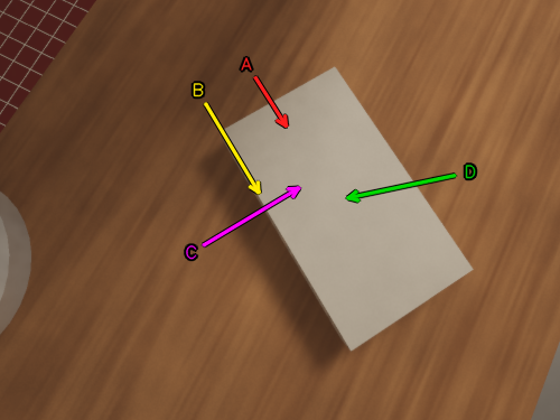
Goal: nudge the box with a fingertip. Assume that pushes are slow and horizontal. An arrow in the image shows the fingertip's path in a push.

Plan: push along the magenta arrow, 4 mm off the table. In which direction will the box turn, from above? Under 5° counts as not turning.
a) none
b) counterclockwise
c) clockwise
c
